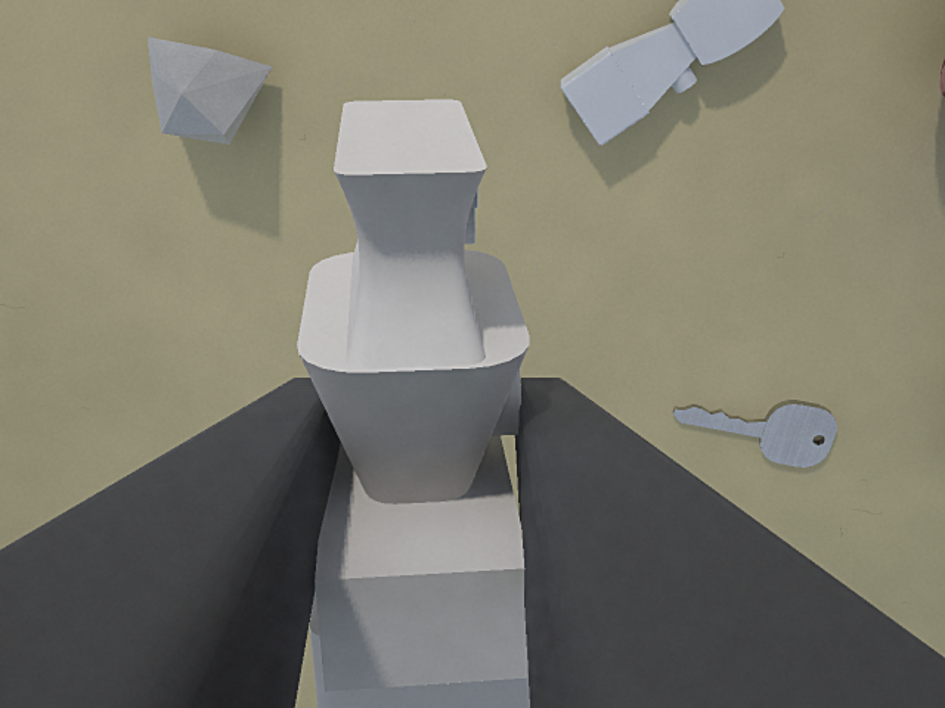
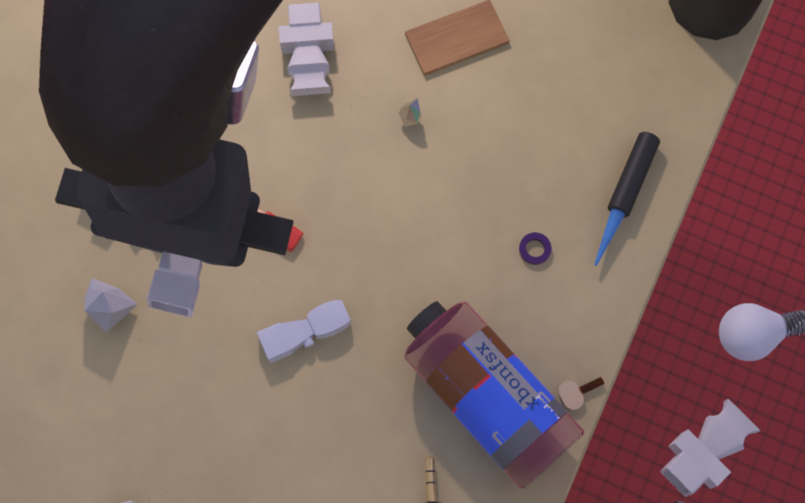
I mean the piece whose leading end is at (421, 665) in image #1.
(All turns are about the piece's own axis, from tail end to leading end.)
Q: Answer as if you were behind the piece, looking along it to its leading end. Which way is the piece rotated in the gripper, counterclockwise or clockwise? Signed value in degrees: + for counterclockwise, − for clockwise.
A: 5
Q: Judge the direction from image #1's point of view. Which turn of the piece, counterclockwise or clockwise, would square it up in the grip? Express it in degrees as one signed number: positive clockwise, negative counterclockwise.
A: 5
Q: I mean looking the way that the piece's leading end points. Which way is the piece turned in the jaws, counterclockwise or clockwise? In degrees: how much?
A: 5 deg counterclockwise
